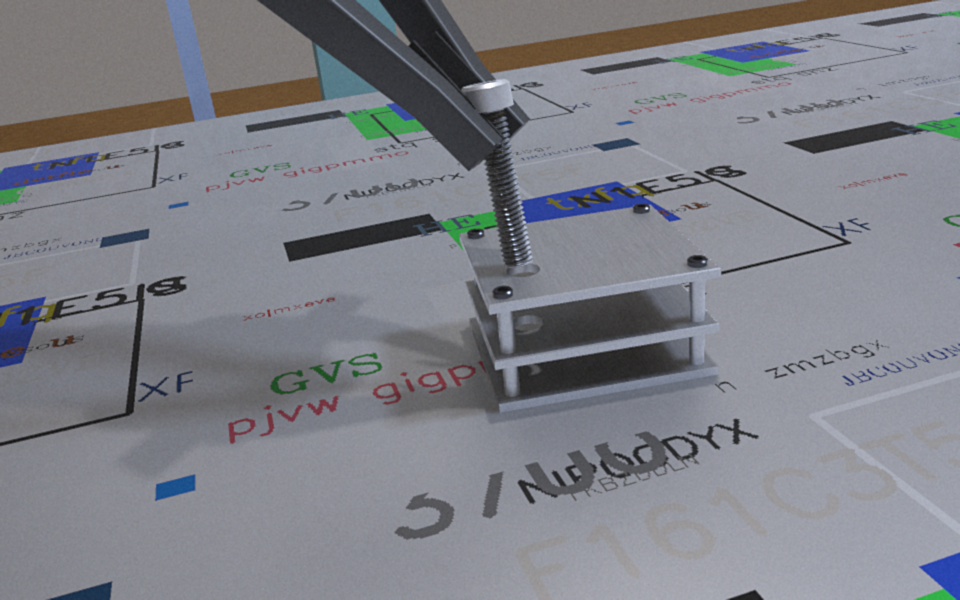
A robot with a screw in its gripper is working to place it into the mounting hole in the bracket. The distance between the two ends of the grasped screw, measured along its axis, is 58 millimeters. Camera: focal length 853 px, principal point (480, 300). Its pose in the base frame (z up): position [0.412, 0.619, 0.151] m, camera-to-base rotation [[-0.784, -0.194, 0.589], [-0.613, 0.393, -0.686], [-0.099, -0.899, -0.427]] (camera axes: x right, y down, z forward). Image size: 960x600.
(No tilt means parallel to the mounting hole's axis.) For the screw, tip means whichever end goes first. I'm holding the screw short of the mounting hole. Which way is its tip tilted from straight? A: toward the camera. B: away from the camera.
A

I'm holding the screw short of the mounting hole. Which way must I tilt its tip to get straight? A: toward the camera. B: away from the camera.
B

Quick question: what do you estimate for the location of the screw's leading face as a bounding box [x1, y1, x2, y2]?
[504, 259, 532, 268]

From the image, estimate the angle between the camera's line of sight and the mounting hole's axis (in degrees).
66.4

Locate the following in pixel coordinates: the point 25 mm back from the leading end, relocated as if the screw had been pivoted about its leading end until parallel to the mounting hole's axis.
(512, 190)

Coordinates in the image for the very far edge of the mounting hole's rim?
(522, 263)

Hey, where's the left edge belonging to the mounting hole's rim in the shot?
(506, 271)

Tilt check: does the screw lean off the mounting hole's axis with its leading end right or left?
right

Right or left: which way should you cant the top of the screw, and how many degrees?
Right, 5.6 degrees

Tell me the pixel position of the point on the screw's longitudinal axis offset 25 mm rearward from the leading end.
(504, 189)

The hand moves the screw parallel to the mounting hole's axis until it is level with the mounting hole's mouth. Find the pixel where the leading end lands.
(518, 269)

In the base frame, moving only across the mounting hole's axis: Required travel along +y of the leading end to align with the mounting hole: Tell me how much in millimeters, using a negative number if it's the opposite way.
0

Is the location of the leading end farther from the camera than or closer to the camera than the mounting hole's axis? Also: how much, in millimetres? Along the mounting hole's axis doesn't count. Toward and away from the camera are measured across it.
1 mm farther

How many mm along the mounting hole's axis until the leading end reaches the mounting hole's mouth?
2 mm

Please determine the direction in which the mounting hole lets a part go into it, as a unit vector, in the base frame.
[0.00, 0.00, -1.00]

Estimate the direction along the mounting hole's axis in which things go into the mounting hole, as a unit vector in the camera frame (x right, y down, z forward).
[0.10, 0.90, 0.43]

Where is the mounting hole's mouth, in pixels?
(523, 270)

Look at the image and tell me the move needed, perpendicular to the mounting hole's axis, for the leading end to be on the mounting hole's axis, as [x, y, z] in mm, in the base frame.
[-1.7, -0.1, 0.0]

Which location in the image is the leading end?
(518, 263)

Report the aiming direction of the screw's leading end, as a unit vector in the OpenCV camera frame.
[0.19, 0.94, 0.29]
